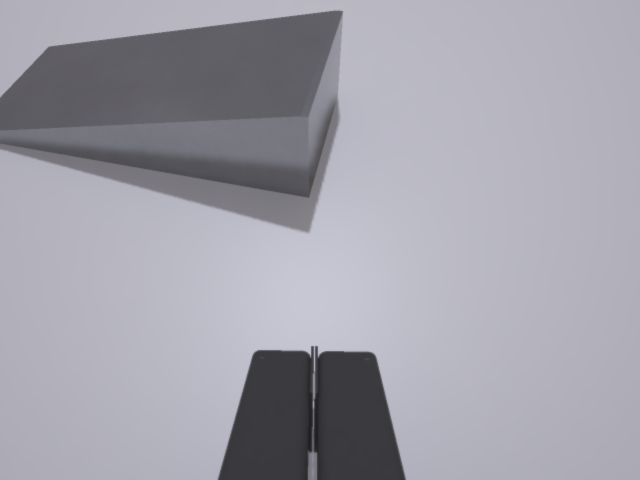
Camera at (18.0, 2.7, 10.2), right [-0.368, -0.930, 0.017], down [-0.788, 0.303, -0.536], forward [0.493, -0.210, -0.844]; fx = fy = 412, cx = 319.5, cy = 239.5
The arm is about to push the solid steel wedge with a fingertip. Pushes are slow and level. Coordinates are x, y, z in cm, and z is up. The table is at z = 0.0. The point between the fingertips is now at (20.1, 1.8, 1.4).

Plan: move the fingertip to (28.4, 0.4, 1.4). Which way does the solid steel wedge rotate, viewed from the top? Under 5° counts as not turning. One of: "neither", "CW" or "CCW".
CCW
